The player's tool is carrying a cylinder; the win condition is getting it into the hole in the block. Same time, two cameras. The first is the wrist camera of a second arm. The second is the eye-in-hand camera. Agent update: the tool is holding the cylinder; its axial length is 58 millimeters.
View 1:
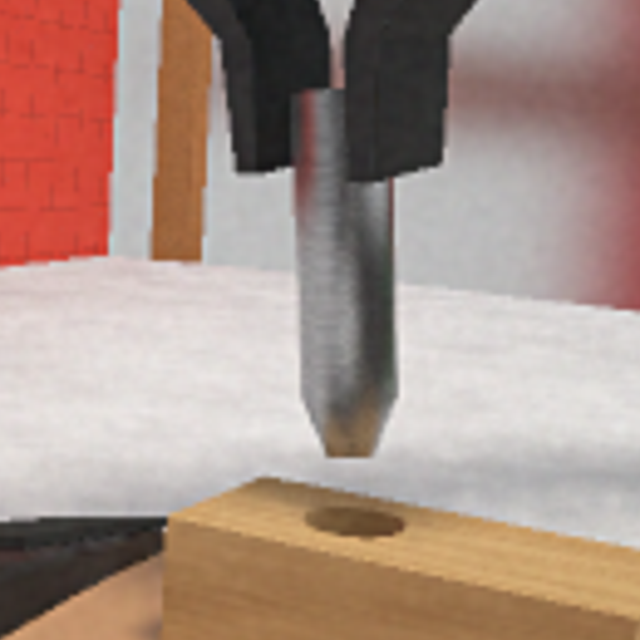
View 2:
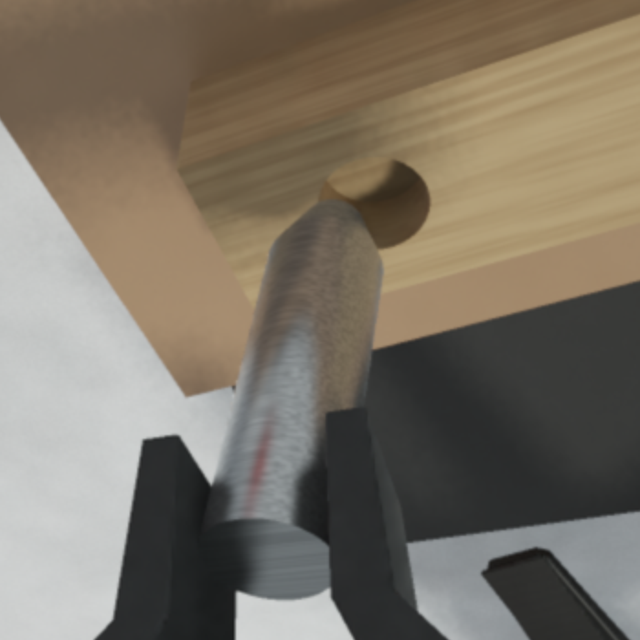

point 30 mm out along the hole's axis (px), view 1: (369, 336)
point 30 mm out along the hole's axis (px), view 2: (376, 345)
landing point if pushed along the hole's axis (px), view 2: (334, 182)
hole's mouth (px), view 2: (373, 205)
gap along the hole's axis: 9 mm

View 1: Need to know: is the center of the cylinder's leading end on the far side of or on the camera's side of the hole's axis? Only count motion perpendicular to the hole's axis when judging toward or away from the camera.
far side

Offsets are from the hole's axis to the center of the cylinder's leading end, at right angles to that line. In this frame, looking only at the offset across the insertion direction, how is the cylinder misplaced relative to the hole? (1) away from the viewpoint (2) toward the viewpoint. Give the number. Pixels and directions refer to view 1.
1
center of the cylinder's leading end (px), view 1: (350, 454)
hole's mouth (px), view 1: (354, 522)
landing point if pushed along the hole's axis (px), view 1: (346, 509)

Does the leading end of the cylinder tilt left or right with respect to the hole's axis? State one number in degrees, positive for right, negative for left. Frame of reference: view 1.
+5.7

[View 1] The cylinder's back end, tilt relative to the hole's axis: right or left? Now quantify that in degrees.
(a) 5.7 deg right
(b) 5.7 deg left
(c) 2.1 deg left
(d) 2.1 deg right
b
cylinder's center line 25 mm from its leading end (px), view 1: (346, 301)
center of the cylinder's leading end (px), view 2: (334, 223)
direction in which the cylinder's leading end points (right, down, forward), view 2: [0.16, -0.79, 0.59]

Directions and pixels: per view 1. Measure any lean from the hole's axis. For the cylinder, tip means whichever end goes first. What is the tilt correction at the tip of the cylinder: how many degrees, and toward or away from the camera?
3.7° away from the camera
